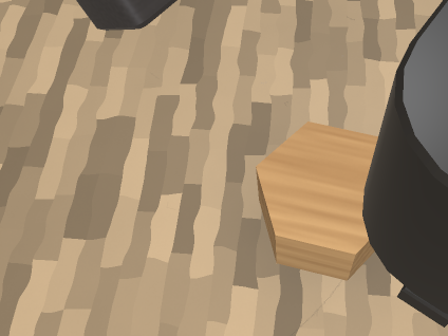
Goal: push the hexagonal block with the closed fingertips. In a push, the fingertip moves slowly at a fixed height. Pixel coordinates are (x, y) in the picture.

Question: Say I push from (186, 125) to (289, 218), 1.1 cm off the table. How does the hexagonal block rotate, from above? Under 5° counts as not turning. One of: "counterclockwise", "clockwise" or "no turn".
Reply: counterclockwise
